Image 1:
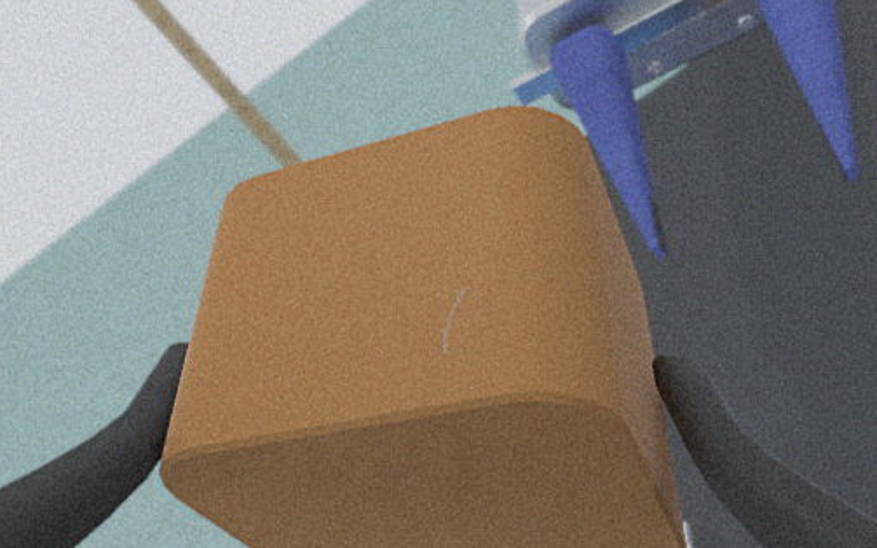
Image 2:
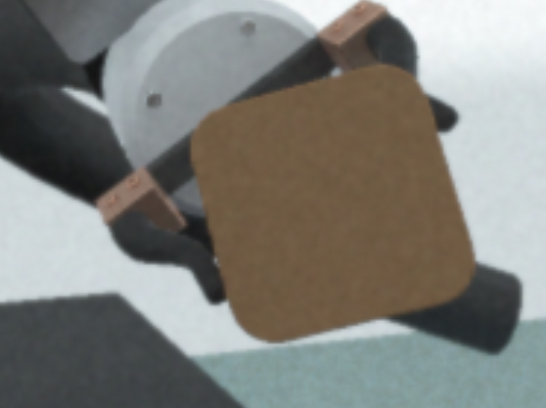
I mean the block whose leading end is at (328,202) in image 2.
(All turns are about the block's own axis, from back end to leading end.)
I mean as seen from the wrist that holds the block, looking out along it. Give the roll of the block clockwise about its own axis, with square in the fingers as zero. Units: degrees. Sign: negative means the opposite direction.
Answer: -23
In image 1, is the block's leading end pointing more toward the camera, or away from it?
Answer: Away
